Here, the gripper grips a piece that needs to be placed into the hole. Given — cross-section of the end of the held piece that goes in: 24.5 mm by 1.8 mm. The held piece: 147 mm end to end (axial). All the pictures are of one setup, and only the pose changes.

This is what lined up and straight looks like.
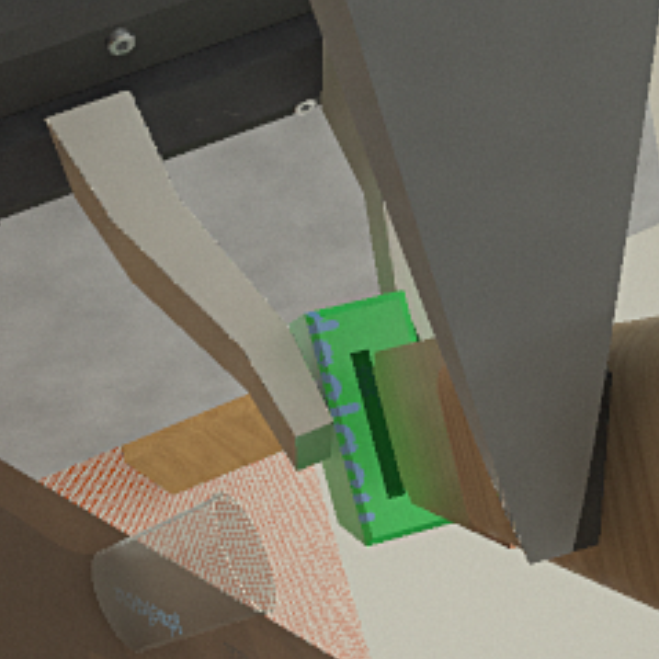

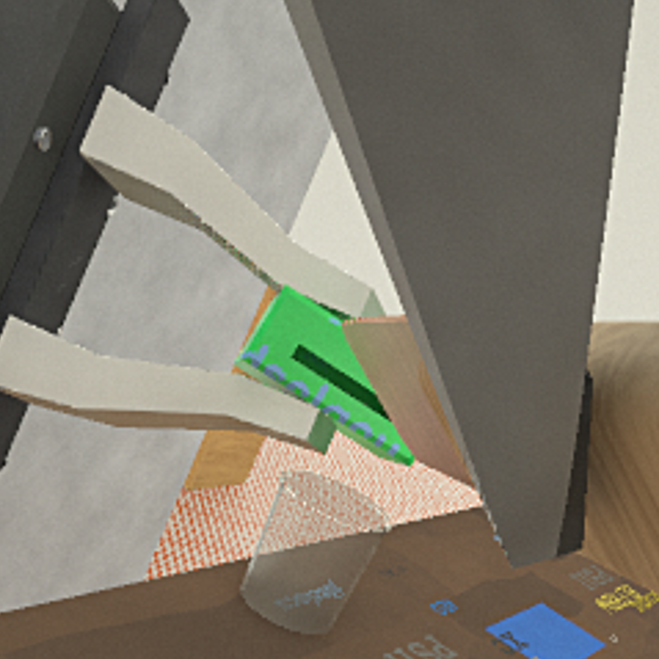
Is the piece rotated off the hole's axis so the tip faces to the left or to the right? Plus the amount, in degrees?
1 degree left
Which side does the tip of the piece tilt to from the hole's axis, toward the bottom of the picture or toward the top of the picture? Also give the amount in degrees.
3 degrees up
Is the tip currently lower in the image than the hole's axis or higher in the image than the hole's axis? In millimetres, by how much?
1.1 mm lower

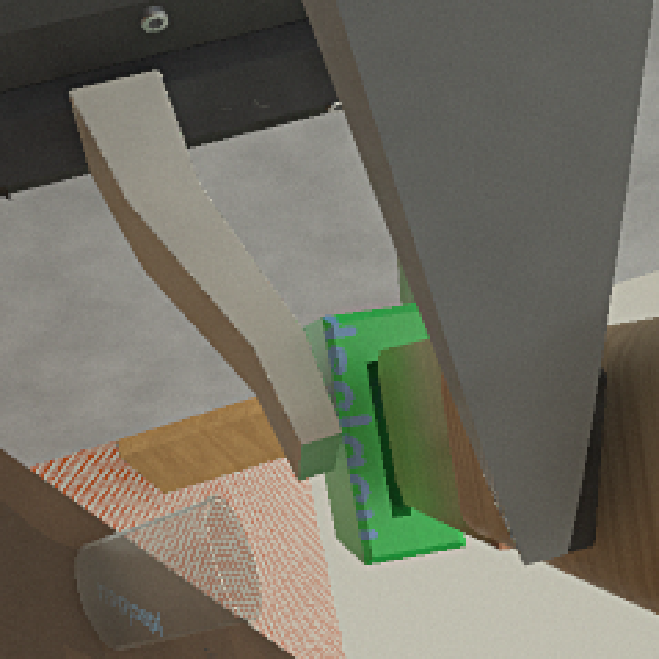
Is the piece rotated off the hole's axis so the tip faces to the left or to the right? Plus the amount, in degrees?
0 degrees
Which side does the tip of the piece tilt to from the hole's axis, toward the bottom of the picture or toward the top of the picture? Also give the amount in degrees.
0 degrees
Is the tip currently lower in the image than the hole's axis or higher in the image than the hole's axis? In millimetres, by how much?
2.2 mm higher
